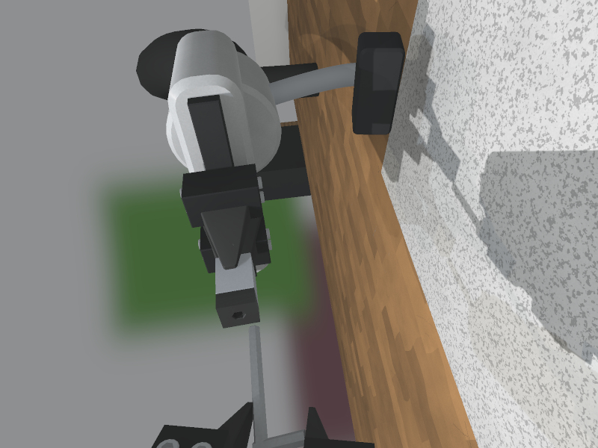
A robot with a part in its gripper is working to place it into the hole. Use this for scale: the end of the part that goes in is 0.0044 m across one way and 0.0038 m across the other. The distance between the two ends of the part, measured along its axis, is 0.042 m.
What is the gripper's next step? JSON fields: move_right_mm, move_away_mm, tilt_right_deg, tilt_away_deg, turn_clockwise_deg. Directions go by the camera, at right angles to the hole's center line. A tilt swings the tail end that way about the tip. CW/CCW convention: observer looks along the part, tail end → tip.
{"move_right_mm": -5.1, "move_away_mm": -6.8, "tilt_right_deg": 2, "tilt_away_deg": -2, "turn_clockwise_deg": 14}

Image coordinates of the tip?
(254, 327)

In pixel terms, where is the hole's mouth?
(238, 315)

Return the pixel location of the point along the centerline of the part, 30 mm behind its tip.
(259, 412)

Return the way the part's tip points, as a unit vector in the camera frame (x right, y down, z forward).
[-0.14, -0.71, 0.69]

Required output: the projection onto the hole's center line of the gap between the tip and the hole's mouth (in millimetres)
1.6 mm

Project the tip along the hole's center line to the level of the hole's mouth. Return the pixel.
(253, 324)

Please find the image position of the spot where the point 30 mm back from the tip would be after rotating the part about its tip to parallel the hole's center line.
(261, 410)
